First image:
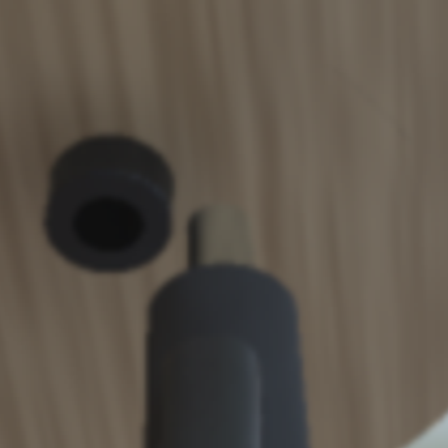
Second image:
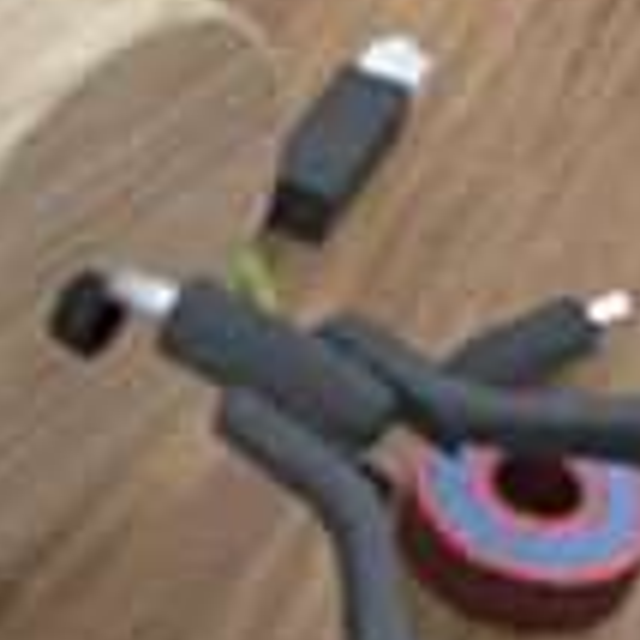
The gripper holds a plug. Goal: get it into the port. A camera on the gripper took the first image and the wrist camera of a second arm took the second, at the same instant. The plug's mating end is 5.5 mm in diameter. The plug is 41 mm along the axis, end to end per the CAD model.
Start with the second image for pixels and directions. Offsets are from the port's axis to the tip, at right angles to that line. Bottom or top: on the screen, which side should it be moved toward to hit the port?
bottom
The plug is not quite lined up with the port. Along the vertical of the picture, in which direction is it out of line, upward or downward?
Upward
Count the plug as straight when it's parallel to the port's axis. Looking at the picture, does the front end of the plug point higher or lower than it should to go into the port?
lower
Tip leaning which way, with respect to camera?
Toward the camera.
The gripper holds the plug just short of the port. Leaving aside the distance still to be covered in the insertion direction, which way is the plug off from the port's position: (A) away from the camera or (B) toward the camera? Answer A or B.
B
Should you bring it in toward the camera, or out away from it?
Out away from it
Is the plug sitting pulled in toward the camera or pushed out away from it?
Pulled in toward the camera, 7.4 mm.
